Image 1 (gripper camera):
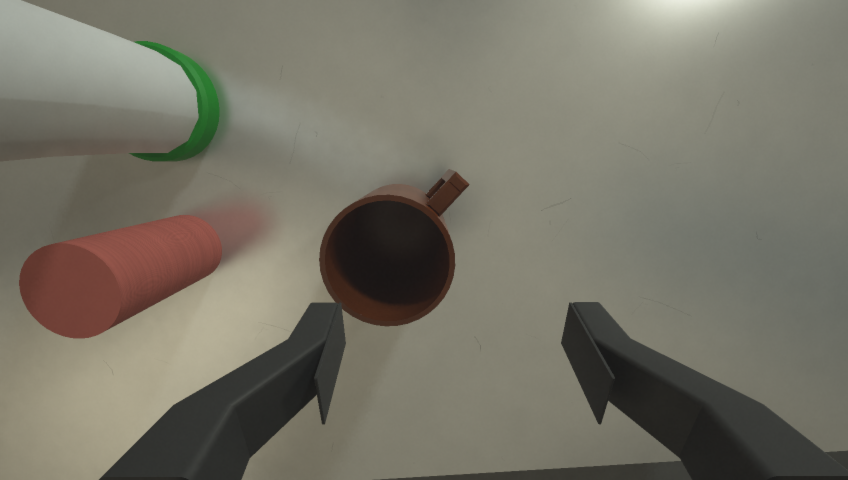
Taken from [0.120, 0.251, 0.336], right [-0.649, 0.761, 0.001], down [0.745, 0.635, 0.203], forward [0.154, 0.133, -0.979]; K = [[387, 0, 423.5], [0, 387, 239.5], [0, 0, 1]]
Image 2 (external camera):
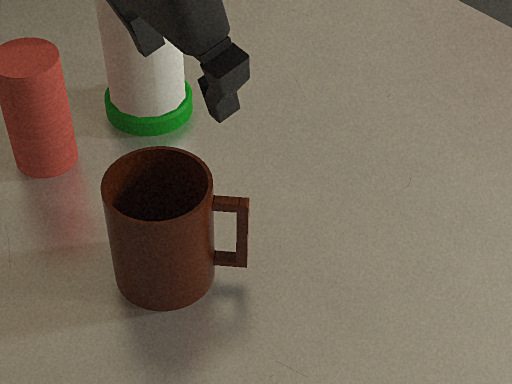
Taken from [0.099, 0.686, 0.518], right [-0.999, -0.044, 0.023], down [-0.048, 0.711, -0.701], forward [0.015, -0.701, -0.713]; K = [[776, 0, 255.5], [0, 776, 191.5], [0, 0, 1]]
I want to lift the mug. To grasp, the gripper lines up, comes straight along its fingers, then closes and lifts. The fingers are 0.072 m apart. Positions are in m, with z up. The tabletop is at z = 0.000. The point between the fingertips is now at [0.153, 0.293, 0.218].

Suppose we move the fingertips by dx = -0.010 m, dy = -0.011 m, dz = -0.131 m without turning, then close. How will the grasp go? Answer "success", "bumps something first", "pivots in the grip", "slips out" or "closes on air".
success

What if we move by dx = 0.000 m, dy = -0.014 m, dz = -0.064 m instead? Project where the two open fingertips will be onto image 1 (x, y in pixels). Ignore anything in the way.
[348, 251] and [497, 251]

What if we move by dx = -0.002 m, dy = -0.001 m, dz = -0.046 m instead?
[365, 274] and [528, 274]

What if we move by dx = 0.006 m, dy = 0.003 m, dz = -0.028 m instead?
[353, 308] and [533, 308]

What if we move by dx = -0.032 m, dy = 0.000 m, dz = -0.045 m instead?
[410, 227] and [579, 226]
